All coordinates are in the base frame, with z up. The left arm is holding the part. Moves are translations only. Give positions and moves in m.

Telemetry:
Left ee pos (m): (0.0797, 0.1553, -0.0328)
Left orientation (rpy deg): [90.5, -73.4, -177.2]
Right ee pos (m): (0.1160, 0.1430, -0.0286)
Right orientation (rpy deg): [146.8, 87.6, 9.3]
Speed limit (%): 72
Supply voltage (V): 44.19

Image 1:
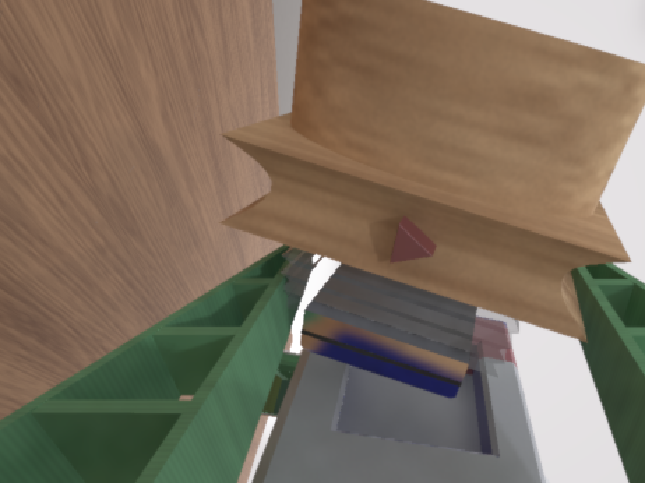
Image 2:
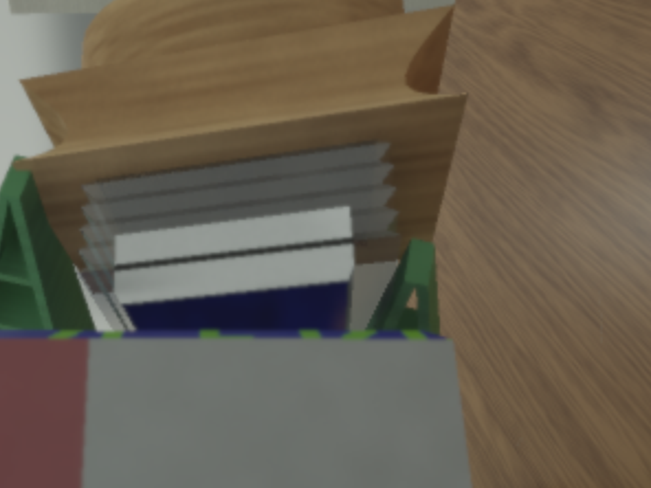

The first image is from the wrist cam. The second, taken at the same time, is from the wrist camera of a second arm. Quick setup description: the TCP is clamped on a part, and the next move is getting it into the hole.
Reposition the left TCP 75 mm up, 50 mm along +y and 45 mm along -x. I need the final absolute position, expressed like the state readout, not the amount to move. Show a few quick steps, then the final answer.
Now at (0.0797, 0.1553, -0.0328)
Move by (-0.0450, 0.0500, 0.0750)
x: 0.0797 - 0.0450 = 0.0347
y: 0.1553 + 0.0500 = 0.2053
z: -0.0328 + 0.0750 = 0.0422
Answer: (0.0347, 0.2053, 0.0422)
